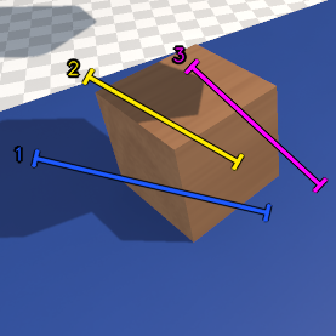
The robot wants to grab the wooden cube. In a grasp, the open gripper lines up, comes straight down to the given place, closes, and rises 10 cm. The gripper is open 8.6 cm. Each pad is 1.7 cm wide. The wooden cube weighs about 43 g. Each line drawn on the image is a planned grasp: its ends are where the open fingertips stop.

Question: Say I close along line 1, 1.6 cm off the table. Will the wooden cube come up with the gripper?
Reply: No.
